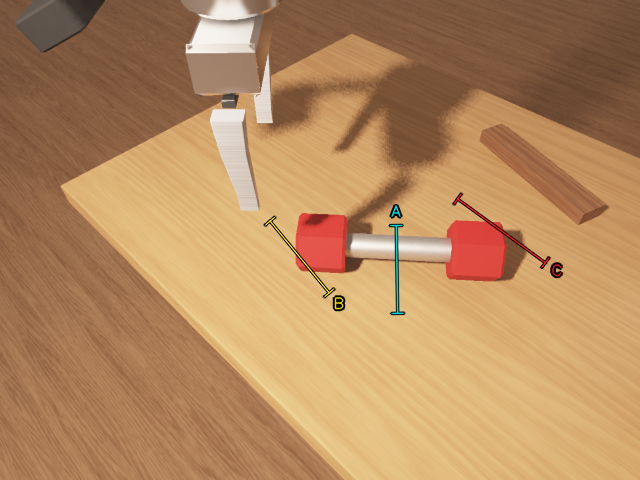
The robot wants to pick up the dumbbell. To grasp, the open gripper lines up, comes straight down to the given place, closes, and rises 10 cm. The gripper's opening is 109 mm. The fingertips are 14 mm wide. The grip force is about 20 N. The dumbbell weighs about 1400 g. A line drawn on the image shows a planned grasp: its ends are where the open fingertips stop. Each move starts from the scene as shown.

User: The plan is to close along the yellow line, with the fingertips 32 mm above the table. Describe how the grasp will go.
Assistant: It slips out of the fingers as they lift.

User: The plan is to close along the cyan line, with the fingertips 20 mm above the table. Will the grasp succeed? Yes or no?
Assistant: Yes
